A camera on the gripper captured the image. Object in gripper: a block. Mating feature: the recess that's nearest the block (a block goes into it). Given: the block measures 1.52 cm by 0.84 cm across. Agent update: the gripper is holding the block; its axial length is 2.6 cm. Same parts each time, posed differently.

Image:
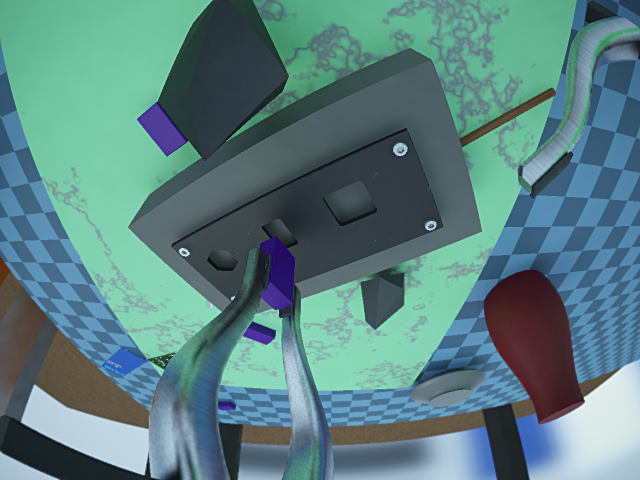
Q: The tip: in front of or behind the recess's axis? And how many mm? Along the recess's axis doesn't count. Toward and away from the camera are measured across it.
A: 0.0 mm
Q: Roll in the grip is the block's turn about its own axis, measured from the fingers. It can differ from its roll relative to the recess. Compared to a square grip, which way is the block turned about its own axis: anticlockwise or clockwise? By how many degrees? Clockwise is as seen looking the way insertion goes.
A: 0.0 degrees

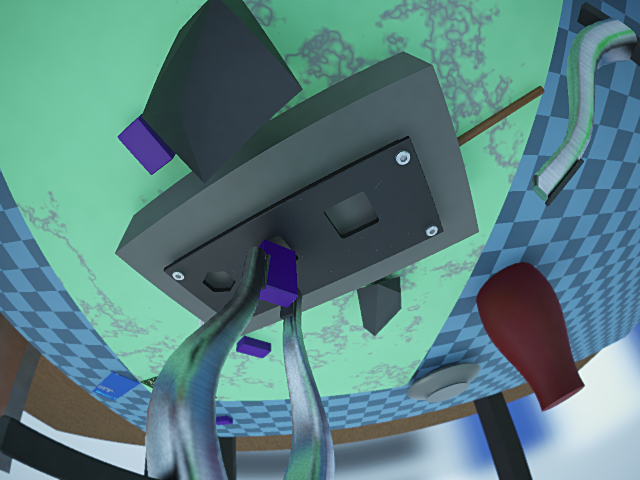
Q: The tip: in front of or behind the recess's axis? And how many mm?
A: in front, 0.9 mm
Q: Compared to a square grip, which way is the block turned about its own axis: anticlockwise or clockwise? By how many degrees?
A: anticlockwise, 29.3 degrees
